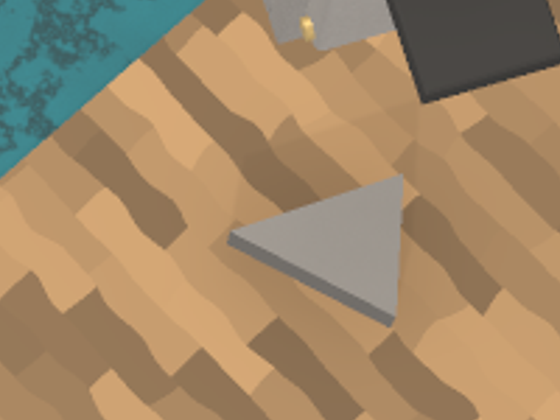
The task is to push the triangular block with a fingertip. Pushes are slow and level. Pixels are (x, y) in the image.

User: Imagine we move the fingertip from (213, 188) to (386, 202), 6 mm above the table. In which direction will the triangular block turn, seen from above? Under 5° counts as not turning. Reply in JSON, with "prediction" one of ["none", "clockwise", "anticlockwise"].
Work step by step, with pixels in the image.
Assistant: In the image, it goes mostly right.
The center of mass is at (340, 246).
The push's line passes above the center of mass.
Pushing right, above the center of mass, turns it clockwise.
Answer: {"prediction": "clockwise"}
